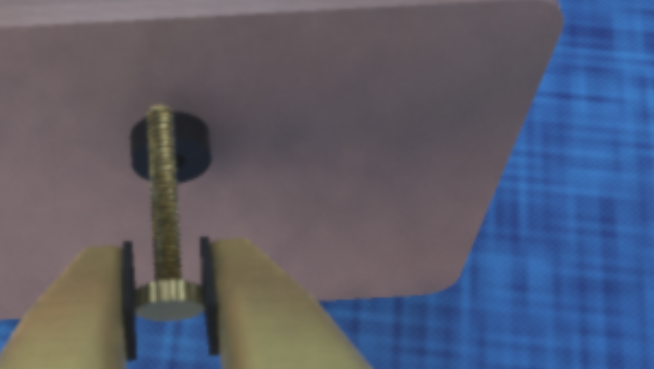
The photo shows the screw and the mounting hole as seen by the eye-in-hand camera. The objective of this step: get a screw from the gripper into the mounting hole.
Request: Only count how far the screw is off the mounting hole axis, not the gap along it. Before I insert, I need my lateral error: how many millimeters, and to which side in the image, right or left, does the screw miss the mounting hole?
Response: 1 mm, left
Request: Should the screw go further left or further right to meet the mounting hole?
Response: right
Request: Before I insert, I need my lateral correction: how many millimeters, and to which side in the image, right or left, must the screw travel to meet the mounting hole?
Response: 1 mm, right
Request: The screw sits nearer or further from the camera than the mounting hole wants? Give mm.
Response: Nearer, 13 mm.
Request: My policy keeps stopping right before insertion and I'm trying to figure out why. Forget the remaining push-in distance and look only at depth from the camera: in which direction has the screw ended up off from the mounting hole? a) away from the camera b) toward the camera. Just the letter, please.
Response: b
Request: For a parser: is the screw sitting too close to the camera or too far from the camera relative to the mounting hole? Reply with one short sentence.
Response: It is too close to the camera.
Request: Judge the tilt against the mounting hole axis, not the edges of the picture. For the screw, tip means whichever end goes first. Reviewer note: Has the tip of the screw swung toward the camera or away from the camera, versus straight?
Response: The tip has swung 9° toward the camera.
